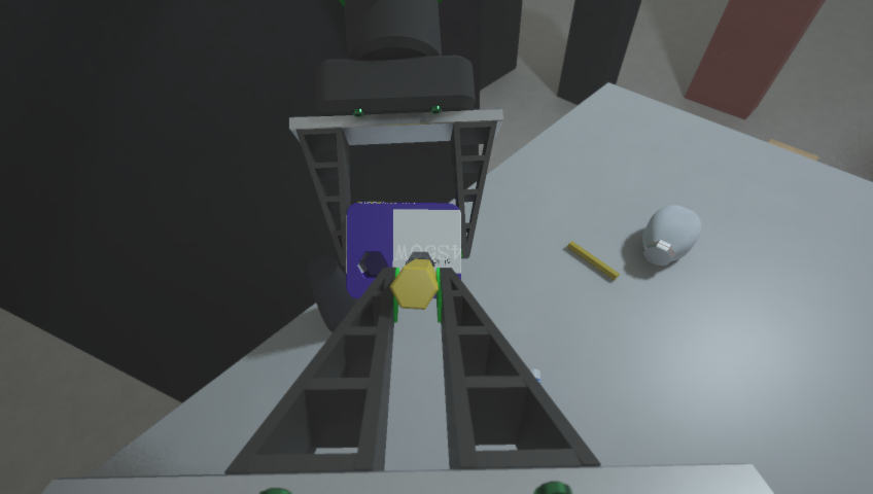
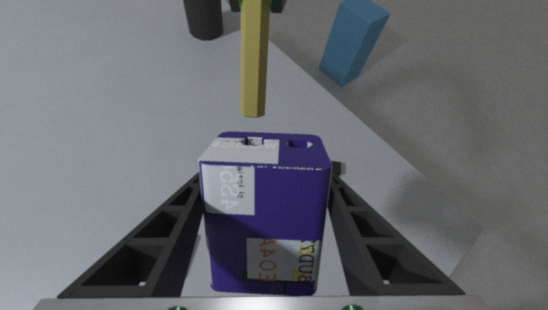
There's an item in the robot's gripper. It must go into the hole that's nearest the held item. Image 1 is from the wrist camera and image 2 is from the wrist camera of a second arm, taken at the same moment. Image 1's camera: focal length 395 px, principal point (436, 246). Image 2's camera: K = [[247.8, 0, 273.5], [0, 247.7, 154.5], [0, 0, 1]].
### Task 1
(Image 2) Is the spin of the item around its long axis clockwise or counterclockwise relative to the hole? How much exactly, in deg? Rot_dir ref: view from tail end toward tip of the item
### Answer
3 degrees clockwise
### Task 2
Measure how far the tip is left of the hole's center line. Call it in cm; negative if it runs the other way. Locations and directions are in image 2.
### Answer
+0.05
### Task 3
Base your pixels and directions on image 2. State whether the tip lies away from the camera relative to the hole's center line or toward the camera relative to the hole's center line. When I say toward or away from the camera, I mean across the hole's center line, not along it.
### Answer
away
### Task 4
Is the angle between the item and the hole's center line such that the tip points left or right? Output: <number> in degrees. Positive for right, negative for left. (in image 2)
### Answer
-2
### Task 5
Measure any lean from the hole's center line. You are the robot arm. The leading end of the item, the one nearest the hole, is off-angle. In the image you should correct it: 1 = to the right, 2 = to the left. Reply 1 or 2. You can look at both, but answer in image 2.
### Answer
1
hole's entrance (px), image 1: (419, 265)
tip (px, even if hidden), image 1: (421, 271)
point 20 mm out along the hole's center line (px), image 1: (420, 268)
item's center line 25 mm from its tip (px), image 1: (419, 275)
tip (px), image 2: (252, 115)
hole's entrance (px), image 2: (253, 141)
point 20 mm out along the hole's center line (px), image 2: (253, 93)
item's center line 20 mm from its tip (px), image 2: (253, 64)
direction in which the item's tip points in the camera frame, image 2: [-0.06, 0.92, 0.38]
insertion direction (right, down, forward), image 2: [-0.03, 0.93, 0.37]
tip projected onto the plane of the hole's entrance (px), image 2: (252, 139)
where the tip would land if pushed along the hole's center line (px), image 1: (421, 269)
